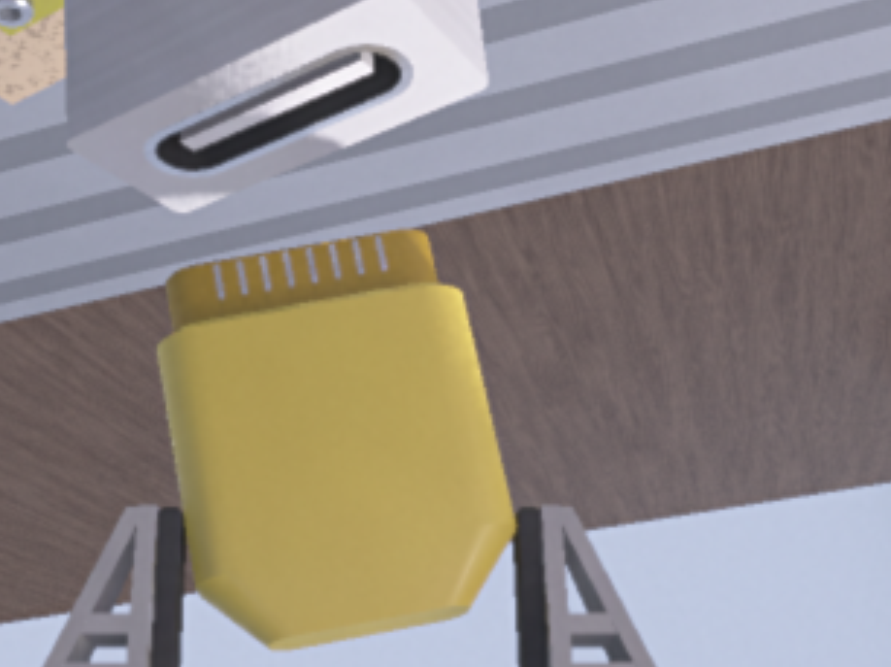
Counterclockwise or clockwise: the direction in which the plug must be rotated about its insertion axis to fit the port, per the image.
counterclockwise
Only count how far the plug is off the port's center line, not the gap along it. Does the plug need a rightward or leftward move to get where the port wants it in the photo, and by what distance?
Leftward, 1.1 mm
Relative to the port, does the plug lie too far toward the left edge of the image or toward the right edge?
It lies too far toward the right edge.
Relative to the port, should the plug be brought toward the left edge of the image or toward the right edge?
It should be brought toward the left edge.
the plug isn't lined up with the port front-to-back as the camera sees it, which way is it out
back, away from the camera
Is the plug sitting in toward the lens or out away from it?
out
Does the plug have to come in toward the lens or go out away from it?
in
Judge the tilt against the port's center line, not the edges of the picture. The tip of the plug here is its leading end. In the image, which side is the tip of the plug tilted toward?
Left
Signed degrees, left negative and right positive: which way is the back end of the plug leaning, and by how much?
+6°
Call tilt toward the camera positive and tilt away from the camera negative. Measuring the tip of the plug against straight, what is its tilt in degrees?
+2°
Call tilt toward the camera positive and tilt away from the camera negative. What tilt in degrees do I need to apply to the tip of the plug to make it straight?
-2°
